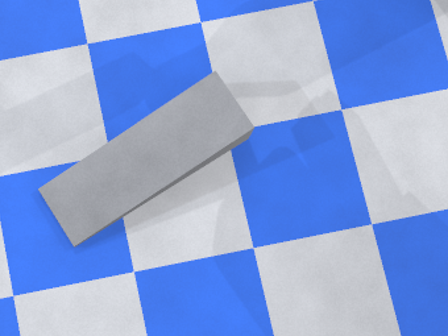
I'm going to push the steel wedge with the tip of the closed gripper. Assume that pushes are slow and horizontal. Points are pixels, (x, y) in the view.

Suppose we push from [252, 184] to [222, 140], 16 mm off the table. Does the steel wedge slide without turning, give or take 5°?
No.
